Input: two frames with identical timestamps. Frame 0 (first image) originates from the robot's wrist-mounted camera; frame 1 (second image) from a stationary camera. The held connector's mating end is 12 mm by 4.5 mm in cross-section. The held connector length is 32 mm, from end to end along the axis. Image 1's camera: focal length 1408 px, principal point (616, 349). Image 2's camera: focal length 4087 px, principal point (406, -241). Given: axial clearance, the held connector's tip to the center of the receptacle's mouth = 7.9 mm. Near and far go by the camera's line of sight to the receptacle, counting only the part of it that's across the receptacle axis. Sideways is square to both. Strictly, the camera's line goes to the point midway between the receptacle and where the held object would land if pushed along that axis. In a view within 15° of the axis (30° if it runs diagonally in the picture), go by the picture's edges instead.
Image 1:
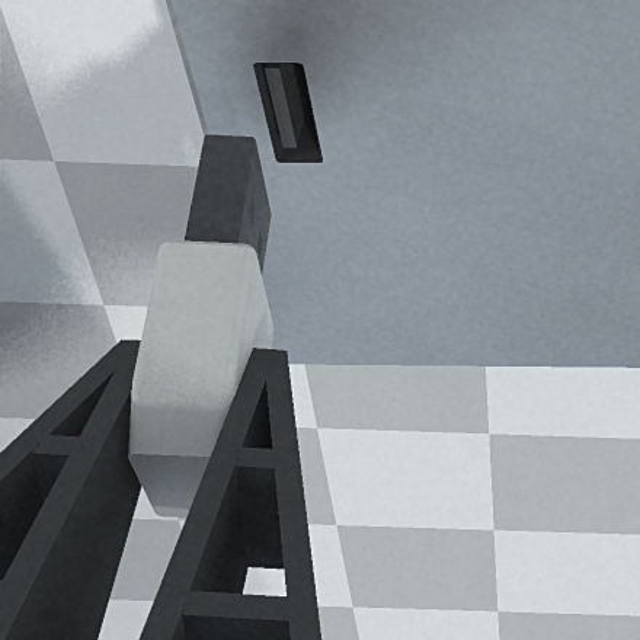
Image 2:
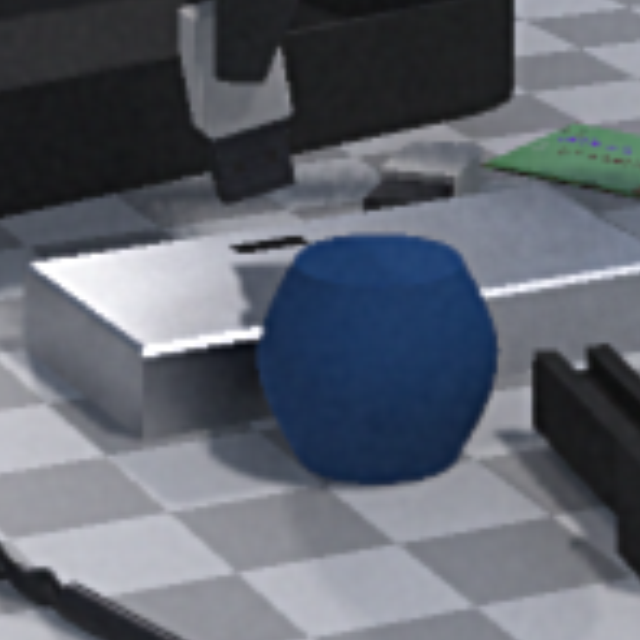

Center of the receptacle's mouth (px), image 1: (289, 114)
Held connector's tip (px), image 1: (239, 175)
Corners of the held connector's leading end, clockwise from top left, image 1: (204, 132), (255, 135), (272, 214), (224, 212)
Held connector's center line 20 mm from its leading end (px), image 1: (206, 363)
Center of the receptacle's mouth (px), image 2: (270, 244)
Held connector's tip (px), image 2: (256, 191)
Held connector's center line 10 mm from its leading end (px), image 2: (245, 132)
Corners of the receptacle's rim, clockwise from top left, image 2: (228, 246), (298, 234), (311, 243), (241, 254)
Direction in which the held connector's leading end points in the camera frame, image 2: [0.16, 0.94, 0.29]
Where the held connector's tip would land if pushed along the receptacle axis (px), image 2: (256, 239)
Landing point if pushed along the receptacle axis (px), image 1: (255, 120)

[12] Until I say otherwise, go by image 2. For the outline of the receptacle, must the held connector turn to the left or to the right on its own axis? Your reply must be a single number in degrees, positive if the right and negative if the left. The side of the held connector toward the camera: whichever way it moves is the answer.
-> 5

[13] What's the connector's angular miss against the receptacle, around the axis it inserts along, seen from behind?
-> 5 degrees clockwise

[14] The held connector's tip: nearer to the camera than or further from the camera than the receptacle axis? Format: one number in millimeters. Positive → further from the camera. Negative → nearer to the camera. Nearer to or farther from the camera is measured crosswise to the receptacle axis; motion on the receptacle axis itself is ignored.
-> 3

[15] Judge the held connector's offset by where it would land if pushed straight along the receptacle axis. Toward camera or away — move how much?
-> 3 mm toward the camera.

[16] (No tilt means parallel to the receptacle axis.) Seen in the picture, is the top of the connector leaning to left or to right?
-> left

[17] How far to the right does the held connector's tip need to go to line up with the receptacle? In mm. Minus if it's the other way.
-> 2

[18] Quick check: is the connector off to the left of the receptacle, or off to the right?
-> It's off to the left.

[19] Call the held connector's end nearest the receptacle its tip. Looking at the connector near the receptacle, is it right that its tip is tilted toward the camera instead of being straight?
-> No

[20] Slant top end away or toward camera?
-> away

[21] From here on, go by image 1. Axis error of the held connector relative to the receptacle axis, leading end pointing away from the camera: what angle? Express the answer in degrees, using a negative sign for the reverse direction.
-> -10

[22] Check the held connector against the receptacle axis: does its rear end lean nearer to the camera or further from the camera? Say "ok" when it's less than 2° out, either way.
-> Further
